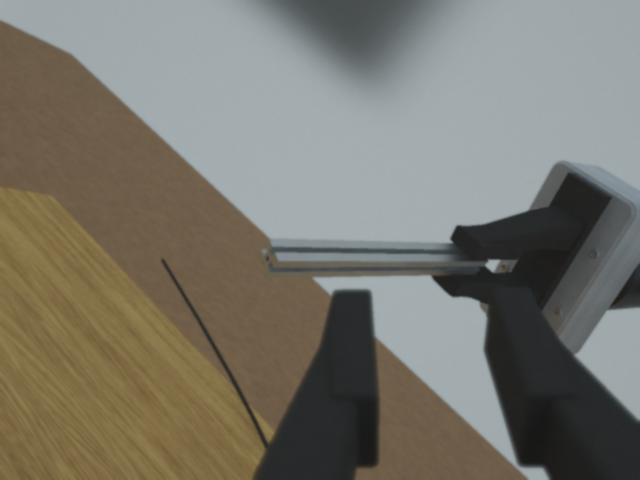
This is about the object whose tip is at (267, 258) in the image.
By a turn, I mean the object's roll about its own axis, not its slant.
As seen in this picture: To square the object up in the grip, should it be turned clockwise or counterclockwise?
counterclockwise
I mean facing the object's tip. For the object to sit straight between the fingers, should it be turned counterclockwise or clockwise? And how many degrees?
counterclockwise, 18 deg
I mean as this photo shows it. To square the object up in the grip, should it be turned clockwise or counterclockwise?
counterclockwise
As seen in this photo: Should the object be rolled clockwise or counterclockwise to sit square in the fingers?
counterclockwise
